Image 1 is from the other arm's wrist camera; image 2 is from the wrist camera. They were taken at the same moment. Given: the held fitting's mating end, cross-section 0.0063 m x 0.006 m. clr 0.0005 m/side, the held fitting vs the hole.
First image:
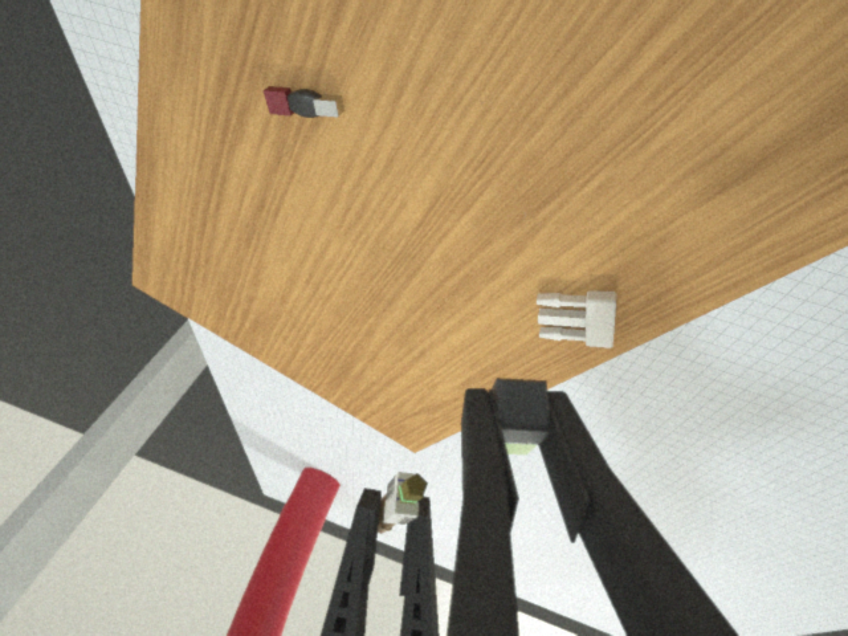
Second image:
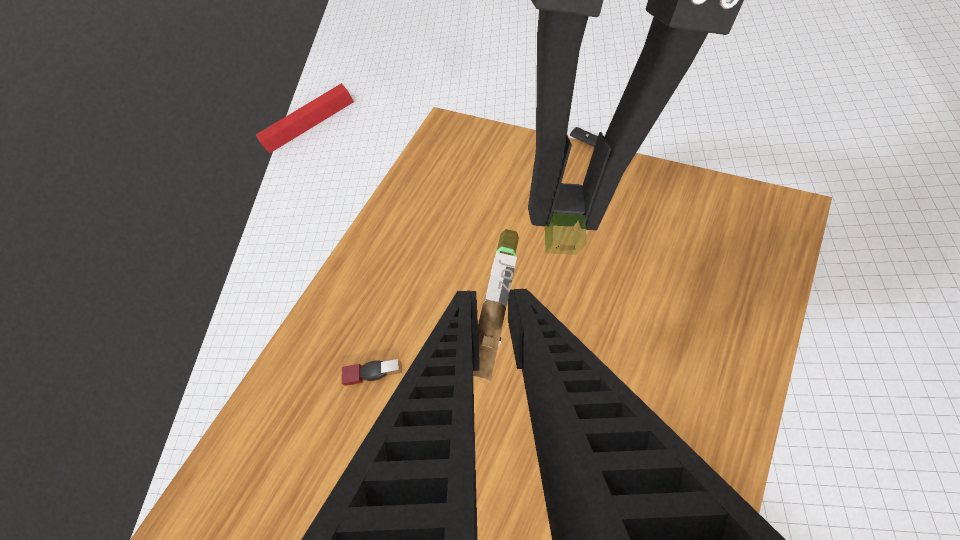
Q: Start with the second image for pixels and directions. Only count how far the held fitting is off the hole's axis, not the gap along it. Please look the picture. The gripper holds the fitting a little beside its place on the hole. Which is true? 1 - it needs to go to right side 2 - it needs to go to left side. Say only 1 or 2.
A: 1
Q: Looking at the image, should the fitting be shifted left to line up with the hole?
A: No
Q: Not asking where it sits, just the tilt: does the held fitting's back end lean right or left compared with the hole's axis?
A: left
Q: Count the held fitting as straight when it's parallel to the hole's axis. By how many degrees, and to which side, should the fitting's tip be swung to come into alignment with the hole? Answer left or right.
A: 11 degrees, left
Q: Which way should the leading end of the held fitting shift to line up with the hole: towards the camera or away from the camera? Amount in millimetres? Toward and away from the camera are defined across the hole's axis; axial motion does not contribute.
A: 20 mm away
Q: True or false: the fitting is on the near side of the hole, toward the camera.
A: True
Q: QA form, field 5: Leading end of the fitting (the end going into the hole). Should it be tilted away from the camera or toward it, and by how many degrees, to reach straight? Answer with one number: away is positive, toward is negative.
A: -7°
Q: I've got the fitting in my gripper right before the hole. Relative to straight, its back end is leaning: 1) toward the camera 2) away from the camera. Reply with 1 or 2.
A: 1
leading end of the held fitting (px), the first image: (417, 485)
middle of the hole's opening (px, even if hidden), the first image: (503, 431)
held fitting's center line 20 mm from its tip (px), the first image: (400, 500)
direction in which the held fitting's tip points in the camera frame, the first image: [0.26, -0.52, -0.81]
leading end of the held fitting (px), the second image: (510, 233)
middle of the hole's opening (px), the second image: (565, 248)
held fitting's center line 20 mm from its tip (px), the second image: (498, 289)
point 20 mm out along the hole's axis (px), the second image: (567, 301)
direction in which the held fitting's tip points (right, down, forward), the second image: [0.22, -0.90, 0.37]
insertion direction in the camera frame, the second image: [0.01, -0.96, 0.29]
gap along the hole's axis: 1 mm
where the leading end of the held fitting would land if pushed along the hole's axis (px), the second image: (510, 230)
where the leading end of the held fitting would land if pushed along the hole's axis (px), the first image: (417, 484)
